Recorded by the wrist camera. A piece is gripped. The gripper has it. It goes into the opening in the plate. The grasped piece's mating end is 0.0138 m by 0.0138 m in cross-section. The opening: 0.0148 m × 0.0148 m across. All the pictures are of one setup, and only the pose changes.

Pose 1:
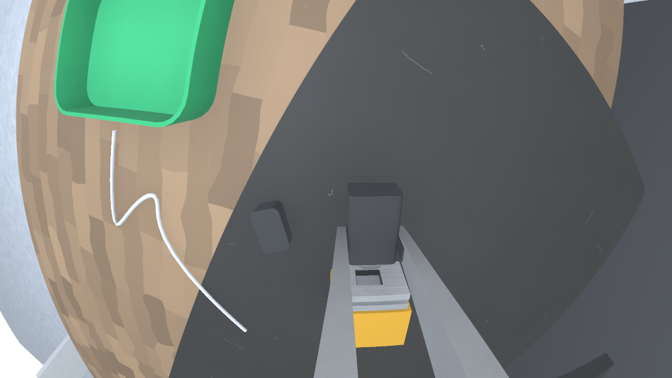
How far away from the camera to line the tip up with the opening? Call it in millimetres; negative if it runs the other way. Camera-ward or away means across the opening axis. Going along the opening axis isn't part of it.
0
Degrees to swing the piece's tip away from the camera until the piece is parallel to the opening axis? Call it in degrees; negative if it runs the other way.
-0.2
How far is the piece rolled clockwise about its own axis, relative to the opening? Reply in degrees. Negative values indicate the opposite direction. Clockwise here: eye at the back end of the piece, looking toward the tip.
0.0
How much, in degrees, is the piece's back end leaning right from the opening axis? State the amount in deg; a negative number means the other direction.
0.0
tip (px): (369, 265)

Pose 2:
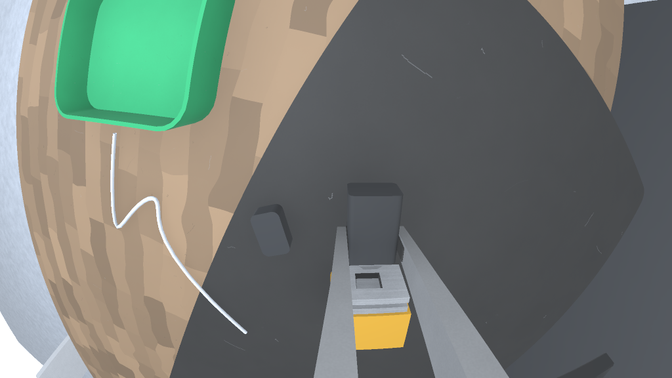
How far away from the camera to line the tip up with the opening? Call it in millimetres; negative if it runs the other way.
0
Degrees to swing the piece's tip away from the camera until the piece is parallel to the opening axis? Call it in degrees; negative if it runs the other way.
0.0
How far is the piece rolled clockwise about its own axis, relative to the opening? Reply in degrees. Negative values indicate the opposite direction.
0.0
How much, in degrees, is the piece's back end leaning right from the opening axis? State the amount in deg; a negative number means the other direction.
0.0
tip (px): (369, 265)

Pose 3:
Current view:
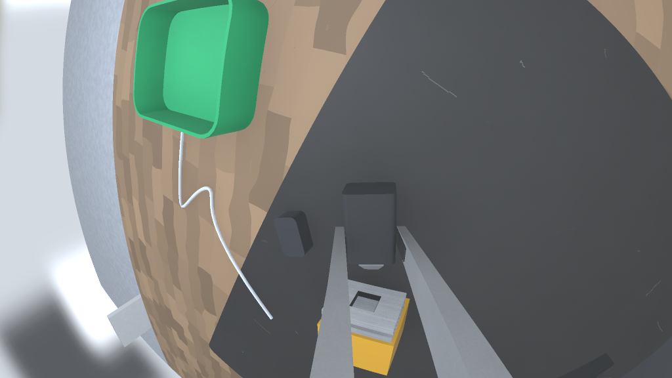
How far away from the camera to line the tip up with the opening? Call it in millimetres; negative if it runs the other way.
-7
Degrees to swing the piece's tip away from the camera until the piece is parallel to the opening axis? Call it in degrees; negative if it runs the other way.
1.6
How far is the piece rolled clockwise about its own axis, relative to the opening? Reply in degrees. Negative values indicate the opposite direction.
-13.8
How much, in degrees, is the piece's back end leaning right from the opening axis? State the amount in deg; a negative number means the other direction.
-4.6
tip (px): (372, 265)

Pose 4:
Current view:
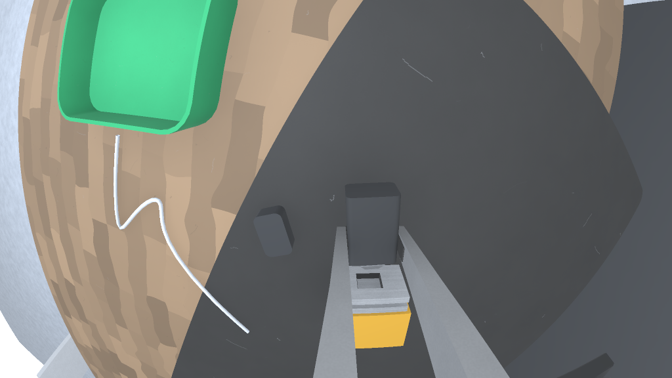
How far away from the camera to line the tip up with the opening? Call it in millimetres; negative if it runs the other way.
2
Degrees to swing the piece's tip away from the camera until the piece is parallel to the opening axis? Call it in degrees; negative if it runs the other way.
-1.3
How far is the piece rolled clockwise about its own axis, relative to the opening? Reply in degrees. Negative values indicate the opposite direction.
0.0
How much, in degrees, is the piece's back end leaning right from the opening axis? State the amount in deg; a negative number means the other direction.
-2.5
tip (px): (370, 265)

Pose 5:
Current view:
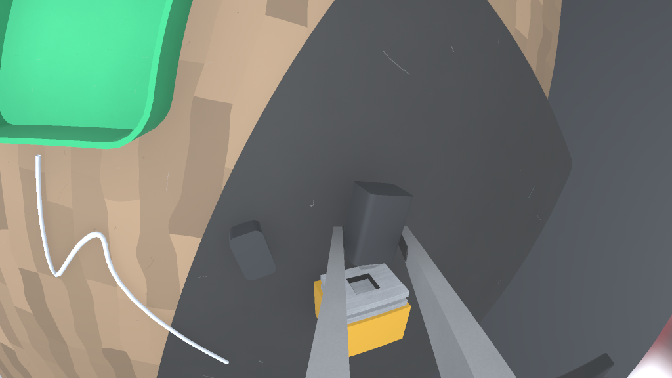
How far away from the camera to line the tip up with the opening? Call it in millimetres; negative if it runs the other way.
-3
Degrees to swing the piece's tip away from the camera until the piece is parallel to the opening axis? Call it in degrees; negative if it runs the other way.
5.9
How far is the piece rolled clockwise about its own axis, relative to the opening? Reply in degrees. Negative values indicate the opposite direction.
-1.3
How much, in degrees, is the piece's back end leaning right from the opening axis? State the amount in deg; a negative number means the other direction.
9.2
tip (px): (363, 265)

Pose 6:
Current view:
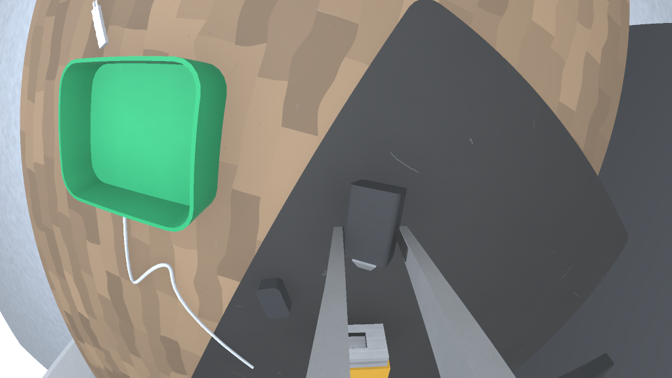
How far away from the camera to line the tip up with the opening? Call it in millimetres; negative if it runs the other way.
2
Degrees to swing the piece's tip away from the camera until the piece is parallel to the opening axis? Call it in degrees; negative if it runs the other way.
7.5
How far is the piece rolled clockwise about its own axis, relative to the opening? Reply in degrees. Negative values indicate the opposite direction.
24.6
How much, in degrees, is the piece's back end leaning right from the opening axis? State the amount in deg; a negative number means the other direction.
5.8
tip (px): (366, 266)

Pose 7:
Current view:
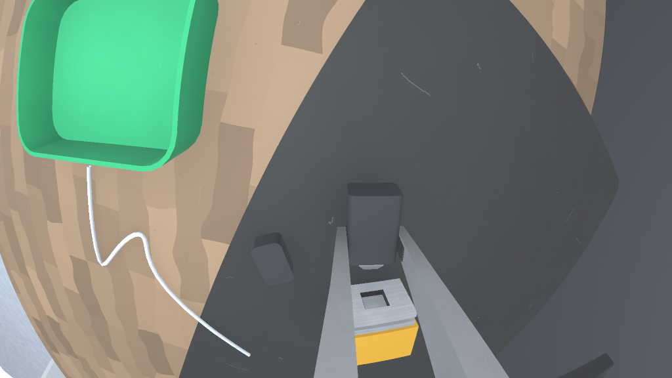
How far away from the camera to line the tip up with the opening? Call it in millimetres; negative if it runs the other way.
-4
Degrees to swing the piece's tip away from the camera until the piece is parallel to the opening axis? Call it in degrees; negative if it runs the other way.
2.2
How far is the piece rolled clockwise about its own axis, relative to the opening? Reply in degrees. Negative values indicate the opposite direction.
8.0
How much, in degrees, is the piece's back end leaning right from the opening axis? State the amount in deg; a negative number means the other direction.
0.8
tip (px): (369, 265)

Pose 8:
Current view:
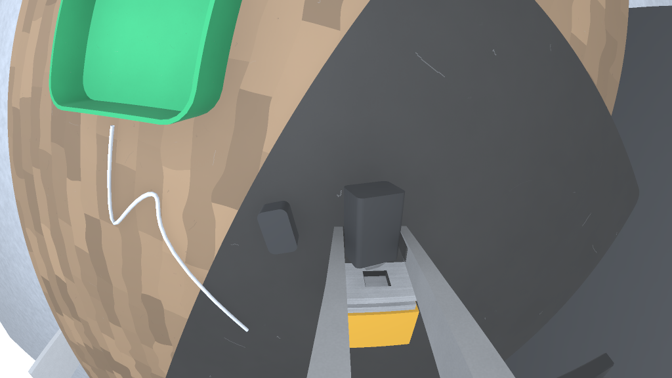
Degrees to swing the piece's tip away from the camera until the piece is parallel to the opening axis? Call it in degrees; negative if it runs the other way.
1.4
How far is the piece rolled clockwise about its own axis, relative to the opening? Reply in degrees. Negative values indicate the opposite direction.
-18.6
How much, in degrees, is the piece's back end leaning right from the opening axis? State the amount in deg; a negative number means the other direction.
-1.7
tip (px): (369, 265)
